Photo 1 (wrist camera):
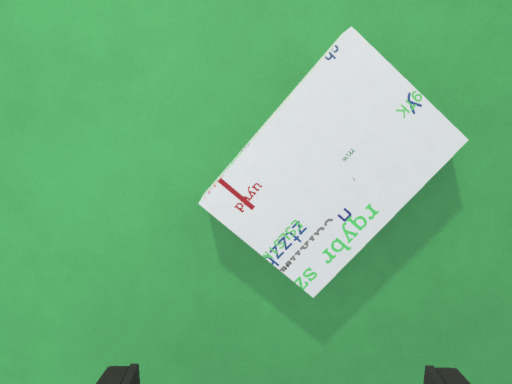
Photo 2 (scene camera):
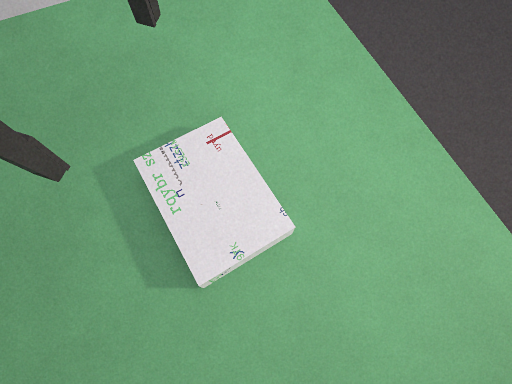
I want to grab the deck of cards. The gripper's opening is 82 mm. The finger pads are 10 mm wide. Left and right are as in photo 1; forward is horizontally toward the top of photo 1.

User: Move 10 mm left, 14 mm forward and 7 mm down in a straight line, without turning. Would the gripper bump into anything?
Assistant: No.
